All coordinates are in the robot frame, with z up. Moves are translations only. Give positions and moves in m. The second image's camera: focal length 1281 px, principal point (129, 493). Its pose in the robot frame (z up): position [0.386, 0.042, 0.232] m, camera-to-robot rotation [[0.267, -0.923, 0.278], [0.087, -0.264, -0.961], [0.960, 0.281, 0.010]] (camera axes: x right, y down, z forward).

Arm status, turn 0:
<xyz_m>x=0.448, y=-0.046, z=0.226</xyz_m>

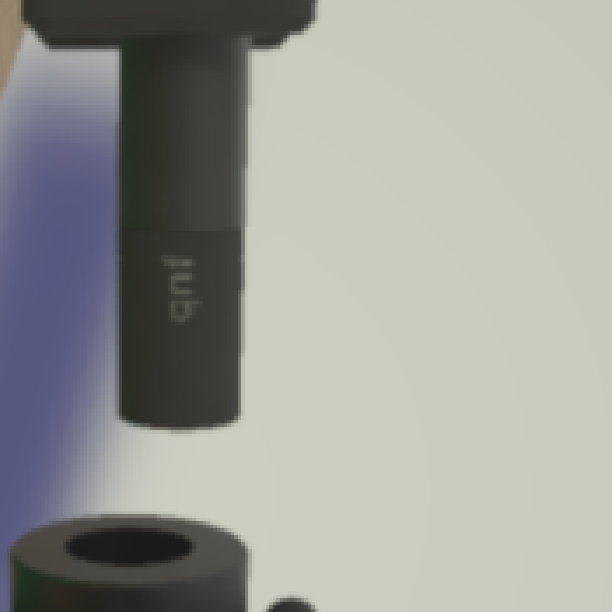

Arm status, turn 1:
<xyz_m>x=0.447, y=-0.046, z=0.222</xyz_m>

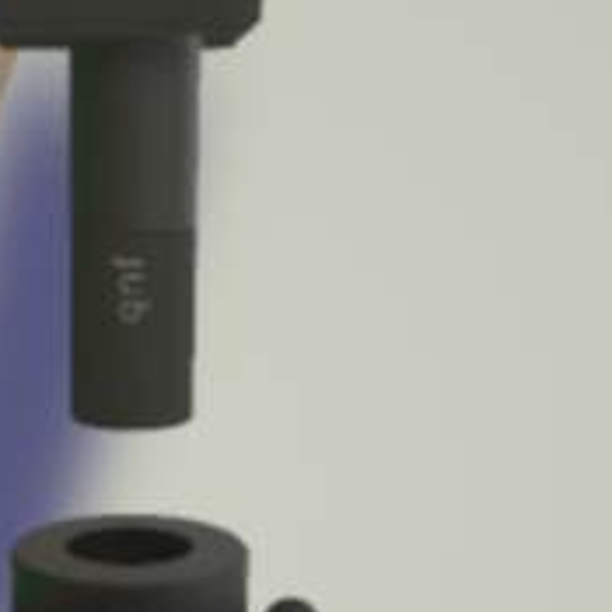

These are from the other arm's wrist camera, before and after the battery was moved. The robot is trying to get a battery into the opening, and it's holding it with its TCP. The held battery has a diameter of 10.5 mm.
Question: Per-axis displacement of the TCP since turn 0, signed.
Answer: x=-0.001, y=0.000, z=-0.004
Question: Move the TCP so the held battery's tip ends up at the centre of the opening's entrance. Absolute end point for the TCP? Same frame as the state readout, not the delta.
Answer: x=0.437, y=-0.048, z=0.225
